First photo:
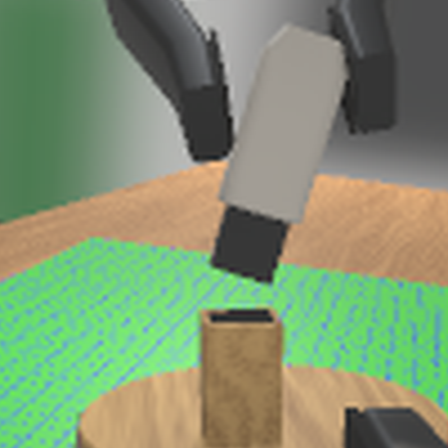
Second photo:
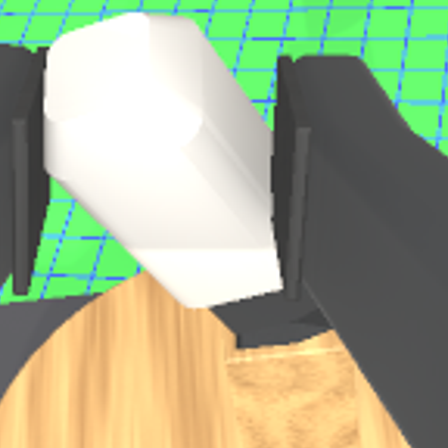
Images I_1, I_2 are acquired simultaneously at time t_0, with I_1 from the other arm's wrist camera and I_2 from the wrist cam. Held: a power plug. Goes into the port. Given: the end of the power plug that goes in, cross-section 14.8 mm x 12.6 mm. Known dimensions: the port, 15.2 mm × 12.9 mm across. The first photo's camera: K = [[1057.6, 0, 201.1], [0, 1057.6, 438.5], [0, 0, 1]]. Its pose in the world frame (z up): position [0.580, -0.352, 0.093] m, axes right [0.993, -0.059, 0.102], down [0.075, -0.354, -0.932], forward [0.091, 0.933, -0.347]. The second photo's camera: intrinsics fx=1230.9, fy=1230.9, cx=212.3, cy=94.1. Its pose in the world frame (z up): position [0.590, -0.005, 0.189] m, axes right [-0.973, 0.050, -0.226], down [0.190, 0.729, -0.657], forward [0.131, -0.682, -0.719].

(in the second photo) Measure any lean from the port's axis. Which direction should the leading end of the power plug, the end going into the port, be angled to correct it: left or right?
left

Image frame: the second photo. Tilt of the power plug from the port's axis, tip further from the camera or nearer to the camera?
further

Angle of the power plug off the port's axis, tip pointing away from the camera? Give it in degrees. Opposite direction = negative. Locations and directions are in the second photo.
5

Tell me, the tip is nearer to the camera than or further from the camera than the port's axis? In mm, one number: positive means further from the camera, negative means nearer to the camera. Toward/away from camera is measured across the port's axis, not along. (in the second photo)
-2.5
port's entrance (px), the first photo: x=240, y=316
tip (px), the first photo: x=239, y=273
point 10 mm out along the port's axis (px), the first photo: x=241, y=274
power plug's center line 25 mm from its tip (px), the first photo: x=270, y=169
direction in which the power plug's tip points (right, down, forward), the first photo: [-0.28, 0.93, 0.24]
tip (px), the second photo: x=281, y=284
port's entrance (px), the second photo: x=283, y=307
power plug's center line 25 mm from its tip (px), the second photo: x=209, y=200
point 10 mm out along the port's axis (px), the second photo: x=277, y=268
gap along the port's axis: 9.6 mm
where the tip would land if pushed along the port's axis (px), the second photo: x=286, y=321
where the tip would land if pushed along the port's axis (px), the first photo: x=238, y=313

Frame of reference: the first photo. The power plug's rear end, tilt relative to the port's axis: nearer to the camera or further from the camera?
further
